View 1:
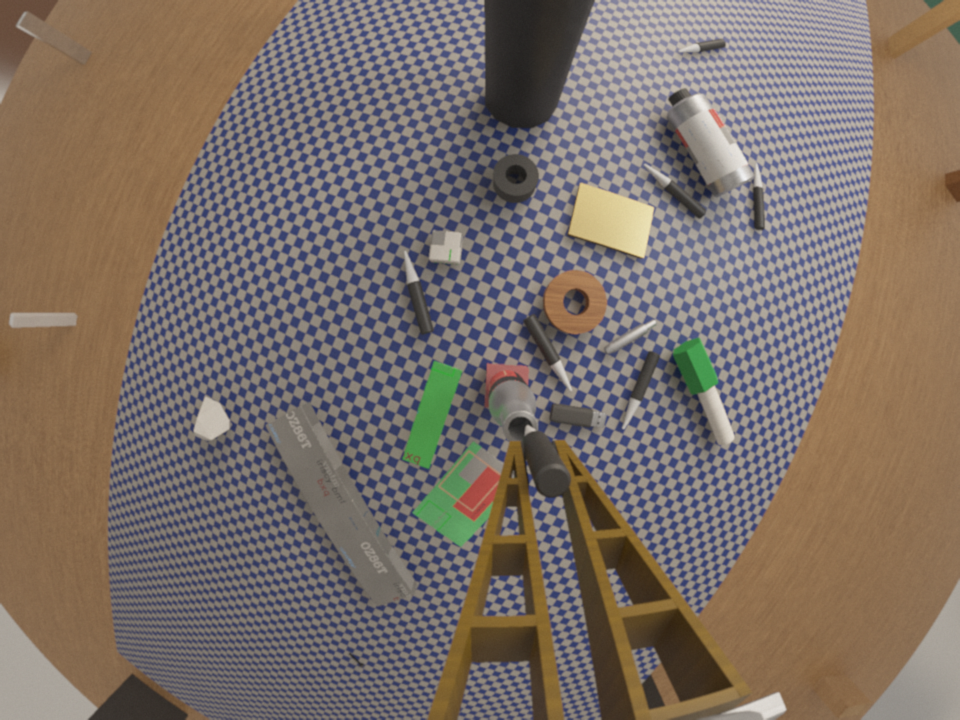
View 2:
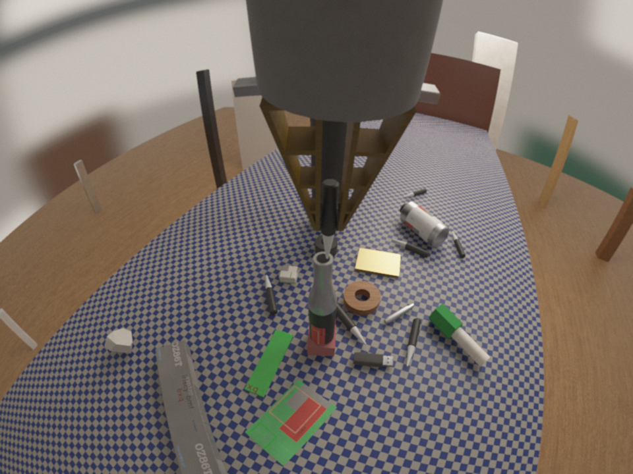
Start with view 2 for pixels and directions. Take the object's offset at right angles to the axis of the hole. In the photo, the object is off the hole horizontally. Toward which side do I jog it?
The left side
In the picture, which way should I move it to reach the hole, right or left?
left
